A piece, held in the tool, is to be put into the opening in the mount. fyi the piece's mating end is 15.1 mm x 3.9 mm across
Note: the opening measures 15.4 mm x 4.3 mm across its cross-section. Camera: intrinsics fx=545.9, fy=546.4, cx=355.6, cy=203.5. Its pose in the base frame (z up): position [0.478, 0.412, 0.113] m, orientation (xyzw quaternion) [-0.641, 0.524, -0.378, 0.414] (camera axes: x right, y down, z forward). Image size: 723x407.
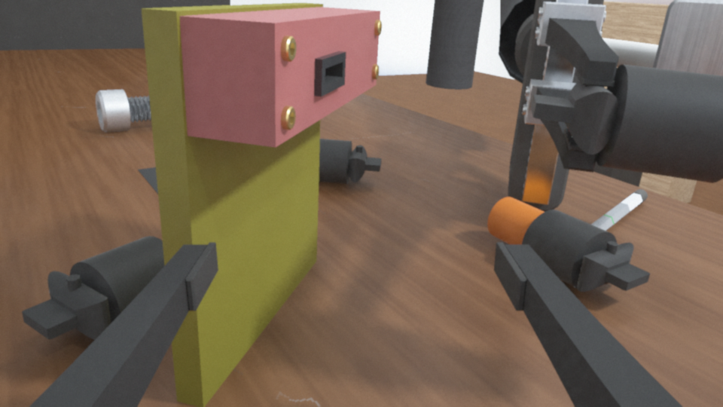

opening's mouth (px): [334, 73]
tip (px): [533, 105]
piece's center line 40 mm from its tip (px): [699, 127]
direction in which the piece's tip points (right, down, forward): [-0.96, -0.17, 0.20]
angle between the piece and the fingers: 89 deg
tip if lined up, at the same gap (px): [537, 92]
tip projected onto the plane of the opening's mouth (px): [342, 86]
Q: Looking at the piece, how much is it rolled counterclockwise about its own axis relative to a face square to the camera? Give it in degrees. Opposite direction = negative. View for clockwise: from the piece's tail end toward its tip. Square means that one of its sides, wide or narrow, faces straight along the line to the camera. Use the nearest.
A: 8
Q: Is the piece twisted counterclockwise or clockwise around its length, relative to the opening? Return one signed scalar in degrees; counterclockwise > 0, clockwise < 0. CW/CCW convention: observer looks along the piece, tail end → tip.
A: -2
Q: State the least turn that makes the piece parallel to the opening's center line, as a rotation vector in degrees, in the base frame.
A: [-2, 0, -1]
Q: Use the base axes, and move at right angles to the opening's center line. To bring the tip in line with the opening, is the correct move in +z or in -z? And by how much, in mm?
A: +z, 5 mm
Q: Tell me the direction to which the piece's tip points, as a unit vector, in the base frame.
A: [0.09, 1.00, 0.04]
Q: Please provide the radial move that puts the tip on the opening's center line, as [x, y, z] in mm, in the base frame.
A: [-8.0, 0.9, 4.8]
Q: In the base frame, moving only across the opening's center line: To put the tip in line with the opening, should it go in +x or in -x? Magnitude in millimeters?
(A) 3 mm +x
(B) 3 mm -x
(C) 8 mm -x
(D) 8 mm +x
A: C
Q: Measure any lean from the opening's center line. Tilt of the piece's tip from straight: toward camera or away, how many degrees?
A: Toward, 2°
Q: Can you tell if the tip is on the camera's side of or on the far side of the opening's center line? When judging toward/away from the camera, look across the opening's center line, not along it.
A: far side
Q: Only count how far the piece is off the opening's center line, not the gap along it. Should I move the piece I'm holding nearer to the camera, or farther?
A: I should move it nearer.
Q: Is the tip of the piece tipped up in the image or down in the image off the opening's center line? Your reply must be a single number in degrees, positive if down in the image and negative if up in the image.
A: -2
